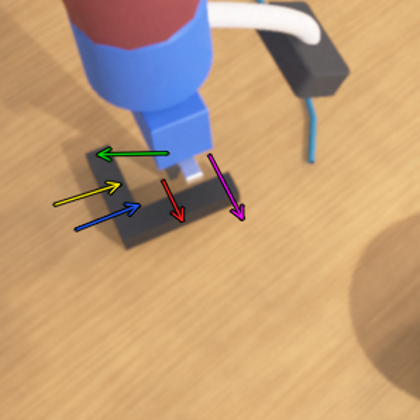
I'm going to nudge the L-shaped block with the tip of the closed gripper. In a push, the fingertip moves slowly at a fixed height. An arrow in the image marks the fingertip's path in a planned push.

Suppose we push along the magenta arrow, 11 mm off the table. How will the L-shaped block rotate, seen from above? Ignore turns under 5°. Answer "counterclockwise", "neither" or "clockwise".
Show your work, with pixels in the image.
The push goes from (209, 155) to (242, 218).
In the image, it goes mostly down.
The center of mass is at (151, 200).
The push's line passes right of the center of mass.
Pushing down, right of the center of mass, turns it clockwise.
Answer: clockwise
